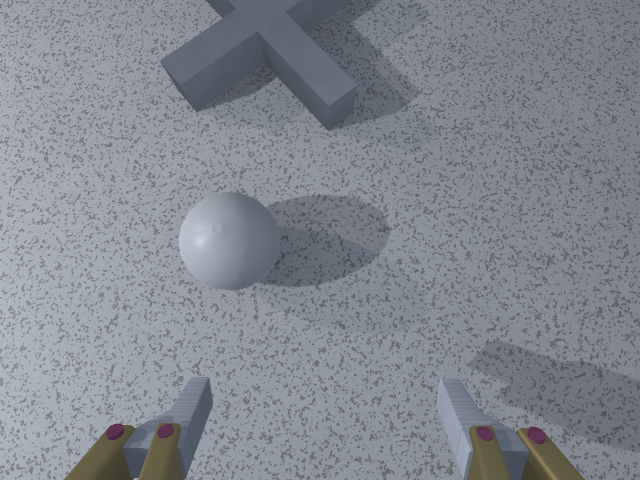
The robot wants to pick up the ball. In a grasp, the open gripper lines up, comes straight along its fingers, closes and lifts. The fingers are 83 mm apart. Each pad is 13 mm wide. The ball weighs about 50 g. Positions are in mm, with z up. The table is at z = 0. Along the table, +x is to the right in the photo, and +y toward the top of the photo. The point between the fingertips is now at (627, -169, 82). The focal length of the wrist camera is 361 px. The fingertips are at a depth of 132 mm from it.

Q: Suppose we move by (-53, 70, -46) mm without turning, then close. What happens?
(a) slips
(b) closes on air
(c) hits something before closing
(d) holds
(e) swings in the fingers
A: d
